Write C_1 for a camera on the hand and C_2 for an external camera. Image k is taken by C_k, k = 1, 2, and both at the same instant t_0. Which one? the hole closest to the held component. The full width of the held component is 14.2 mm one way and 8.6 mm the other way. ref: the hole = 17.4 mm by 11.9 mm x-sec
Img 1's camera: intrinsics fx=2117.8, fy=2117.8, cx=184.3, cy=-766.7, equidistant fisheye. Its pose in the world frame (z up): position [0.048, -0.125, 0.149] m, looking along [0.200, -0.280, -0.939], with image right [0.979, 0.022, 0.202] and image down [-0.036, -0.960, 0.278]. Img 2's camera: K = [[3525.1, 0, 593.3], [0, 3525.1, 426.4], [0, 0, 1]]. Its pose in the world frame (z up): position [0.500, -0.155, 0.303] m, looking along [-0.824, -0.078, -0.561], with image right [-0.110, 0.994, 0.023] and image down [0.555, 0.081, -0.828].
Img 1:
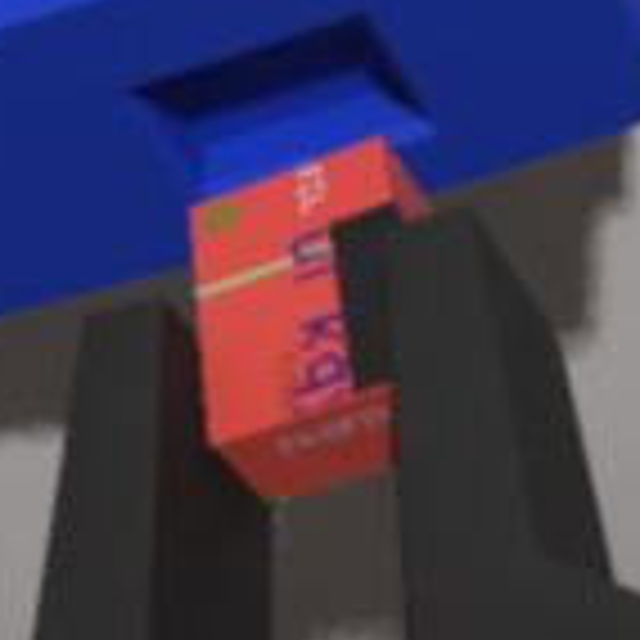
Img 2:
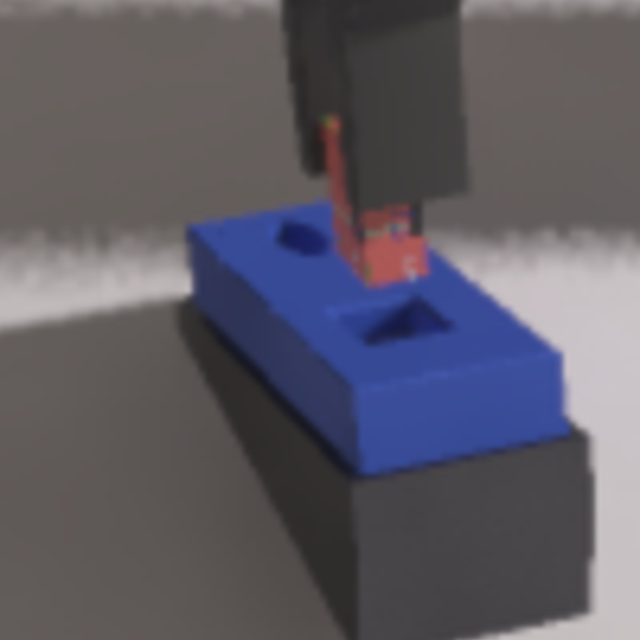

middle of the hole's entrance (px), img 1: x=277, y=114
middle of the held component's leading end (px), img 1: x=311, y=206
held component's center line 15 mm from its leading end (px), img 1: x=334, y=376
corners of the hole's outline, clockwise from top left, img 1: x=131, y=97, x=357, y=25, x=422, y=128, x=203, y=195
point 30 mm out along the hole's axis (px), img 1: x=280, y=454
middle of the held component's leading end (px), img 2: x=381, y=264
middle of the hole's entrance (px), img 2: x=390, y=318
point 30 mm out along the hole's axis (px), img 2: x=371, y=115
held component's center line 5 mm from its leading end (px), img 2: x=378, y=231
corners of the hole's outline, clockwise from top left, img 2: x=332, y=309, x=410, y=294, x=449, y=328, x=369, y=343
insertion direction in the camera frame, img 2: [0.07, 0.93, 0.35]
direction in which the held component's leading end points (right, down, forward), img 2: [0.07, 0.90, 0.42]
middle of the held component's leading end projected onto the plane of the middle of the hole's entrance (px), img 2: x=387, y=323
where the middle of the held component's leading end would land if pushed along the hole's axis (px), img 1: x=308, y=115
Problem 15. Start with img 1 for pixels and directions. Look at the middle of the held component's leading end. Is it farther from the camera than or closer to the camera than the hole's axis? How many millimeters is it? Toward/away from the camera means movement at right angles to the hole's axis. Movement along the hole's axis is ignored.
0 mm
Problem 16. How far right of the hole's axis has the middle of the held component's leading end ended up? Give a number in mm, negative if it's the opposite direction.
+2
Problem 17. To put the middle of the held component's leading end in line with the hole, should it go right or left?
left
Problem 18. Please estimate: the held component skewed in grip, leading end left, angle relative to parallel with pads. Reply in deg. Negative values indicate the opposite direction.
+4
